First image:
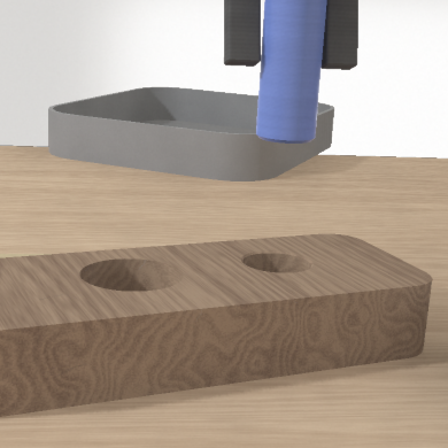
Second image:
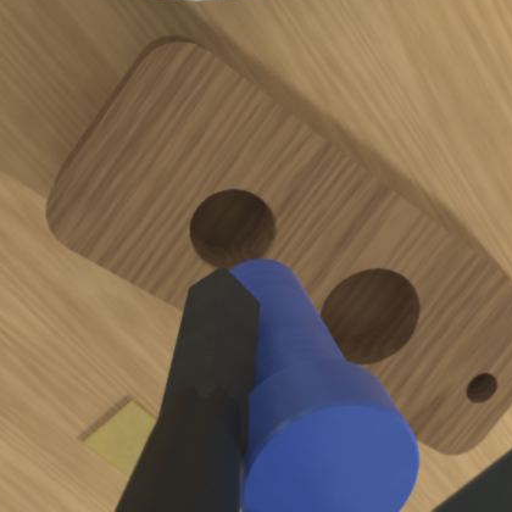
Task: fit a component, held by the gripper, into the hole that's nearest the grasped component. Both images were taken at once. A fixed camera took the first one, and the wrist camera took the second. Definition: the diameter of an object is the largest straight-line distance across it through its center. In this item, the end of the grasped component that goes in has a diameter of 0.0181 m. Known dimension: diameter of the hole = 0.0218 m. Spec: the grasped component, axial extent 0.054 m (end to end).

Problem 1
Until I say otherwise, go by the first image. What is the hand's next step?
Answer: It's lined up and straight, so guide it straight in.
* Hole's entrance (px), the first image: (277, 261)
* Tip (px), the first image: (285, 138)
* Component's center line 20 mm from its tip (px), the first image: (290, 71)
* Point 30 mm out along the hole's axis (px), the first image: (284, 168)
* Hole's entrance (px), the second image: (232, 230)
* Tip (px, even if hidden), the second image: (257, 298)
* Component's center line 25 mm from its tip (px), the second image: (283, 362)
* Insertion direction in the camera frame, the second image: [-0.27, -0.32, 0.91]
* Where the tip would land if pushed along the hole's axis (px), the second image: (230, 233)
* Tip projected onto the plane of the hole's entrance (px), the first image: (276, 260)
